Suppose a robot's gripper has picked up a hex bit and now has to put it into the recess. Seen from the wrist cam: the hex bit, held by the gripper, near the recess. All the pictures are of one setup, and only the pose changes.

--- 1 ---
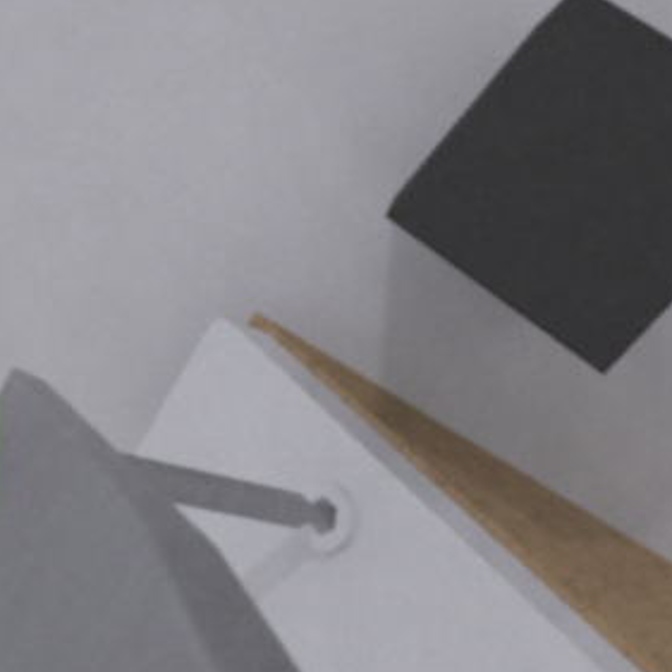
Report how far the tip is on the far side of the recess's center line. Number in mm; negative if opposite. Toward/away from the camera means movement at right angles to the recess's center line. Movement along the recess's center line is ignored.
0.0

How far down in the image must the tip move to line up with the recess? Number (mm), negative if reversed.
0.0

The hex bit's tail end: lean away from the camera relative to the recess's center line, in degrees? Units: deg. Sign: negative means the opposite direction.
0.0

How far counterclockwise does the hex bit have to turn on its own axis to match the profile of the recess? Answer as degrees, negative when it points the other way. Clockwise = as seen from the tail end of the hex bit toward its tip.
0.0
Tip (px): (300, 511)
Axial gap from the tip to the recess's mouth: 4.3 mm

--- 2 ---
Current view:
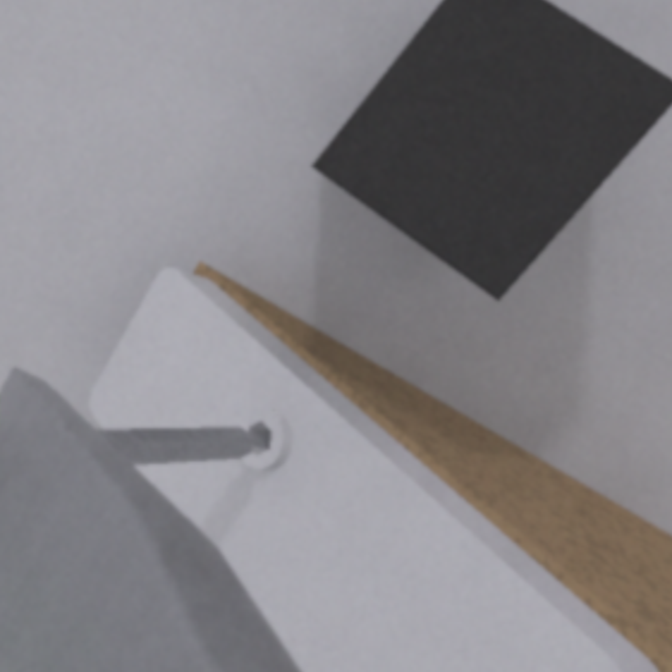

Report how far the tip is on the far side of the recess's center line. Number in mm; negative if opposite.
-2.6

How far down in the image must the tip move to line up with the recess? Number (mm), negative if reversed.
-1.2

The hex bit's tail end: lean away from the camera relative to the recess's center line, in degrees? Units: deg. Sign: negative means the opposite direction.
-12.3

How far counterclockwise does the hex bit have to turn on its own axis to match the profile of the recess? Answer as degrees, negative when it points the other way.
0.0
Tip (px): (241, 442)
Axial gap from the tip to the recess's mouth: 6.7 mm

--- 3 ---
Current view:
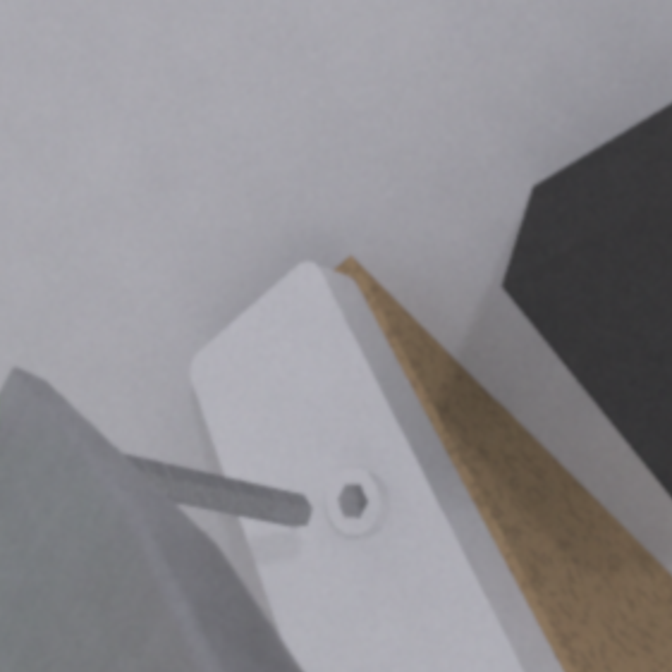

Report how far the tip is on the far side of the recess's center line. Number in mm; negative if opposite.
-0.8

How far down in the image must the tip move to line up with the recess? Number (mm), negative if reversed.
-2.9

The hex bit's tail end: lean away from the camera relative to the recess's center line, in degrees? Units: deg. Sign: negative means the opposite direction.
0.0

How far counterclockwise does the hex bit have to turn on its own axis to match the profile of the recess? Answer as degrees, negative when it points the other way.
-9.8
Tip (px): (300, 511)
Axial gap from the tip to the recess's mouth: 11.1 mm

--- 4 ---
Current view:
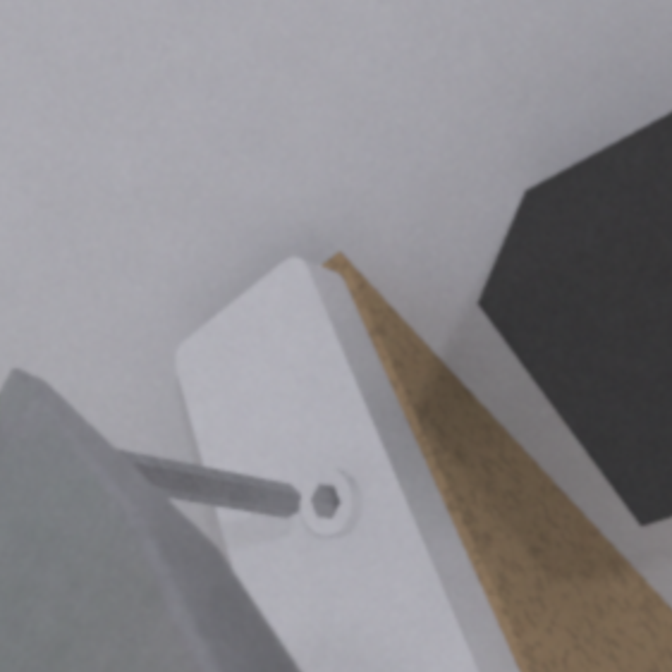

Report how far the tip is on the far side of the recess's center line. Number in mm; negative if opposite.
-0.8

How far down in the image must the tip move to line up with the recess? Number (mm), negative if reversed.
-1.1

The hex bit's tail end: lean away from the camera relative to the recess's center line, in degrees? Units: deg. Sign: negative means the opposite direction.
-2.8
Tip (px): (289, 501)
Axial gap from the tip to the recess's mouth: 8.1 mm

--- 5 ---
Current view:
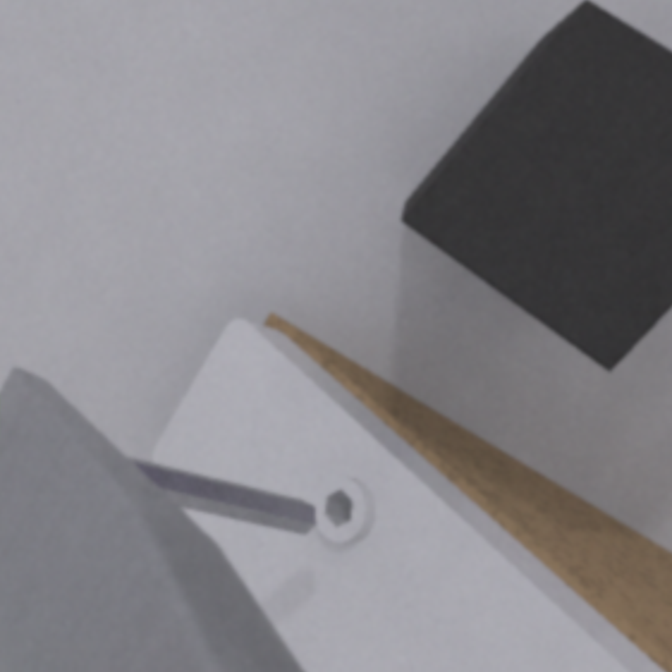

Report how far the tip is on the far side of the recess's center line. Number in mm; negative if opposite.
-3.8

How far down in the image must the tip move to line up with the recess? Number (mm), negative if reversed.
-2.2

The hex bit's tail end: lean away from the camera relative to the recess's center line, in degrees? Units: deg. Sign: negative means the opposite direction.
1.3

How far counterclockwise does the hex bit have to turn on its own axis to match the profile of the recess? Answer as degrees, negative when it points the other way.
-17.5
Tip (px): (305, 517)
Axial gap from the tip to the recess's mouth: 10.9 mm

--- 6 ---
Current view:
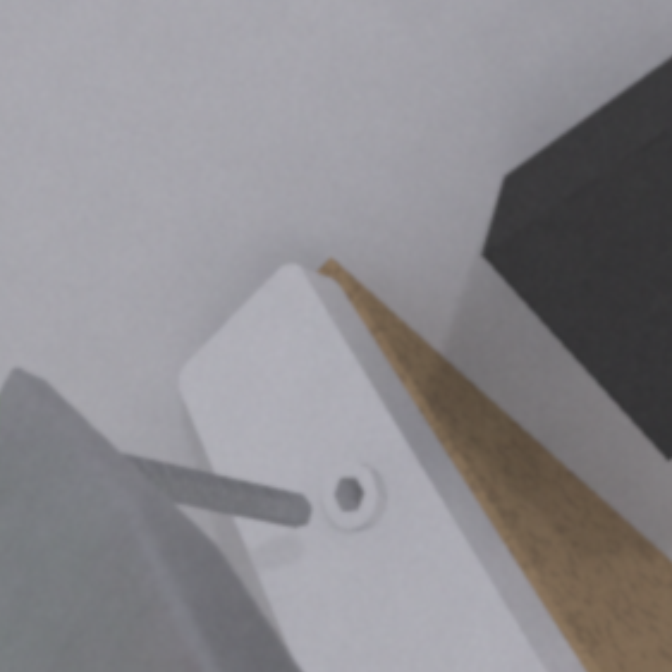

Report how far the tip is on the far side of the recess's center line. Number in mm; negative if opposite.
-0.3

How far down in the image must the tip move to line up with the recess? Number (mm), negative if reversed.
-3.7

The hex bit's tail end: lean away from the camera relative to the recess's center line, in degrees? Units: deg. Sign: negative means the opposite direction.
0.0

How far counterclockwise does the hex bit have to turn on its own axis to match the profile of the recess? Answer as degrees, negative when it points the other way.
-10.2
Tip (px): (300, 511)
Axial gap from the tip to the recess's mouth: 9.6 mm

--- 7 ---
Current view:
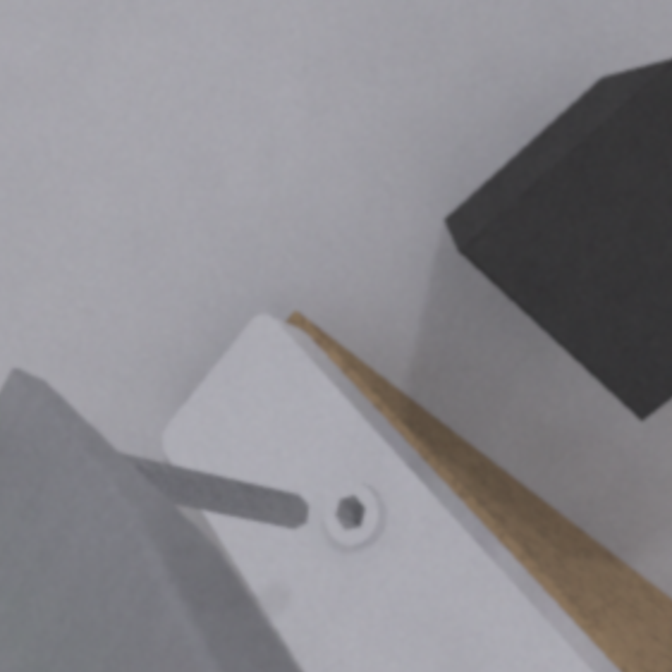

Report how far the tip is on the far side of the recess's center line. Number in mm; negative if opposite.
-4.0

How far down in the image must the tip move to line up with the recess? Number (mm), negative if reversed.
-2.1

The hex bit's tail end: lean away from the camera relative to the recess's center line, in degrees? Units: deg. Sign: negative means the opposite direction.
2.7

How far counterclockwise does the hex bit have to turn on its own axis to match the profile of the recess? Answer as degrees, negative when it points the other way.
-5.8
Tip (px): (297, 512)
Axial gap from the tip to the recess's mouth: 16.7 mm

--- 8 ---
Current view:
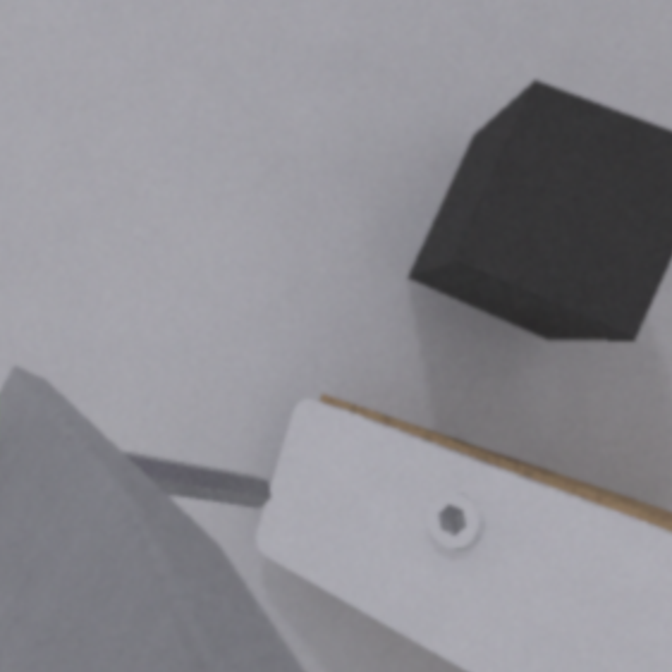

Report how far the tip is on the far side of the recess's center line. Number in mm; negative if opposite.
-0.7

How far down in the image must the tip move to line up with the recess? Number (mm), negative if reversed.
-1.8

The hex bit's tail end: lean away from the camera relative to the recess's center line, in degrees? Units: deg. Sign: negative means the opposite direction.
-5.7

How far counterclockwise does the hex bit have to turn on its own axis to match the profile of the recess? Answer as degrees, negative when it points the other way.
-1.0
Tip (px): (259, 492)
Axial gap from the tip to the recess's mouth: 51.4 mm
